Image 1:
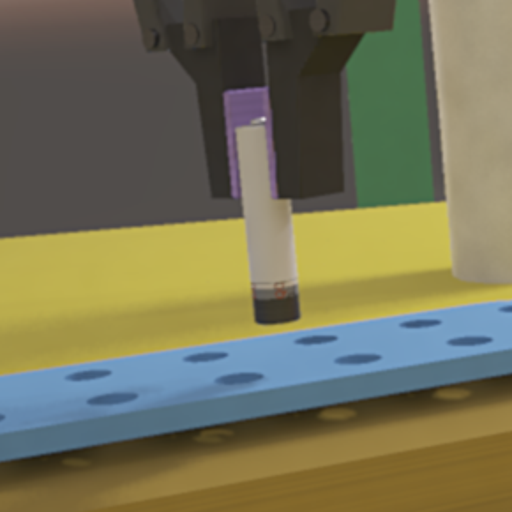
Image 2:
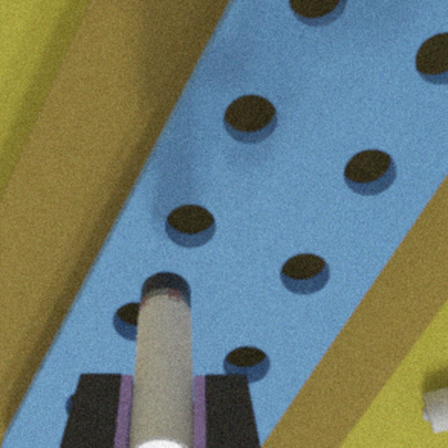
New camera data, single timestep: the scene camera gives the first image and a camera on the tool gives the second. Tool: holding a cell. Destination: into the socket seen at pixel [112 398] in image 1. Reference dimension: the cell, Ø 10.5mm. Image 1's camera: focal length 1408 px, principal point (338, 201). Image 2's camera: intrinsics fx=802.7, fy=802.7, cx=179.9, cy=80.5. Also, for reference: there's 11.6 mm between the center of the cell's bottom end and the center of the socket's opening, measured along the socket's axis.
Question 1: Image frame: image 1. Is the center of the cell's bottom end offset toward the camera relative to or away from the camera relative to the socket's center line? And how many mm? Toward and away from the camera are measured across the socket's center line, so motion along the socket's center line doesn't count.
Away, 8.2 mm
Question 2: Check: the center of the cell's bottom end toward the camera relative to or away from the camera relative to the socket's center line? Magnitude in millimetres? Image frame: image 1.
Away, 8.2 mm
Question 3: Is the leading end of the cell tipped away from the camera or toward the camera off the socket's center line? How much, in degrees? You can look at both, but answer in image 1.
Toward, 0.4°
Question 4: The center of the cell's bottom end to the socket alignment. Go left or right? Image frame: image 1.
Left
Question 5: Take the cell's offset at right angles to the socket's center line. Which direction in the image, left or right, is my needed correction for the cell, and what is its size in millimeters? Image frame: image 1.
Left, 37.4 mm
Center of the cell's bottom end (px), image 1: (277, 321)
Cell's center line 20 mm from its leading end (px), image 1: (269, 232)
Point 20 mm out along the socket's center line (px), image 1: (103, 307)
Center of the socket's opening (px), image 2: (250, 119)
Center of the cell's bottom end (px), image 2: (165, 291)
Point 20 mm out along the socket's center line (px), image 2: (258, 165)
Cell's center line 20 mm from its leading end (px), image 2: (163, 357)
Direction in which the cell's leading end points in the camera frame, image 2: [0.00, -0.37, 0.93]
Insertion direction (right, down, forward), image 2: [0.01, -0.37, 0.93]
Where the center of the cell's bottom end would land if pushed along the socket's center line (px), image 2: (167, 259)
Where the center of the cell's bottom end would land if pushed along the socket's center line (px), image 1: (282, 372)
